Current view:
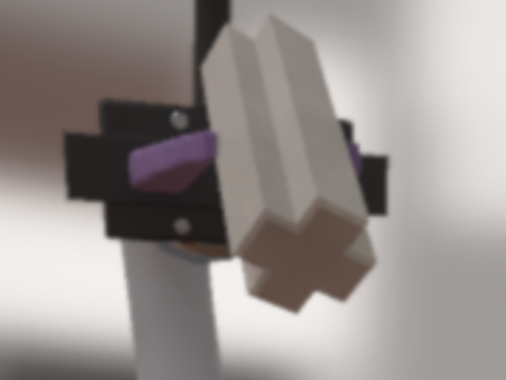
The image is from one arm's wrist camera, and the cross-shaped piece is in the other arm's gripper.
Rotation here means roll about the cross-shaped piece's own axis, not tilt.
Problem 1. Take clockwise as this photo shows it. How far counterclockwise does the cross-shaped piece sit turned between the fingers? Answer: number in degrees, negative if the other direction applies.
-25
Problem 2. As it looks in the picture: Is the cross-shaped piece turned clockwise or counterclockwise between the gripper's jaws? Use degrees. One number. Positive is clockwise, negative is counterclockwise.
+25
